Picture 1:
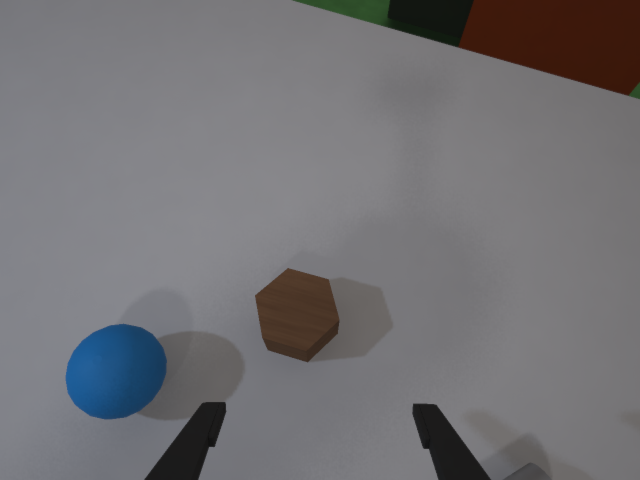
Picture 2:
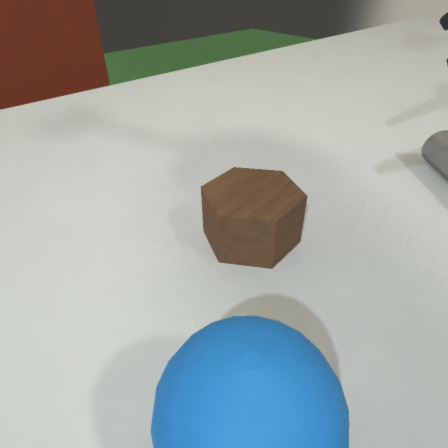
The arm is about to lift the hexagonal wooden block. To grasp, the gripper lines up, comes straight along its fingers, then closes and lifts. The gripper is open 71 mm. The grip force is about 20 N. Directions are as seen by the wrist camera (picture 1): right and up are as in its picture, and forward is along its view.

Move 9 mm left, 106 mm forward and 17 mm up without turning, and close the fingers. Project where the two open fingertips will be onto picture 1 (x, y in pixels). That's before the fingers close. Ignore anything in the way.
(249, 313) and (360, 314)

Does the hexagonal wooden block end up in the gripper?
Yes.
